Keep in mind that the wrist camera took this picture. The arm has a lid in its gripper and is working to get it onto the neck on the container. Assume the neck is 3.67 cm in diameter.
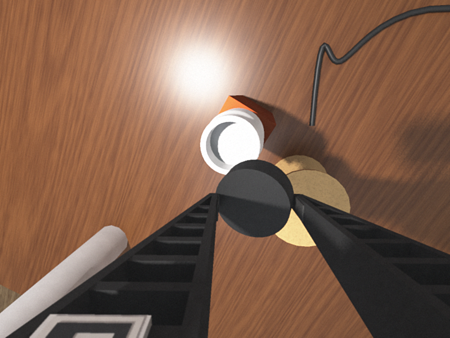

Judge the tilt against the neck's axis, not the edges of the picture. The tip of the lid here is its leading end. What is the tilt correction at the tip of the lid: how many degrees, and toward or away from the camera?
10° away from the camera
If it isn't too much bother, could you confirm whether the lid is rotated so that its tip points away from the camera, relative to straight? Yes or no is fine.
No
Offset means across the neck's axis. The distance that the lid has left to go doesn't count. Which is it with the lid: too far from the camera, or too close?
Too far from the camera, 21.0 mm.
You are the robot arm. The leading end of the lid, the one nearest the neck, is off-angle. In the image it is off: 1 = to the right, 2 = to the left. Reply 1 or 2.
1
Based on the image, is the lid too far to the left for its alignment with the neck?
No
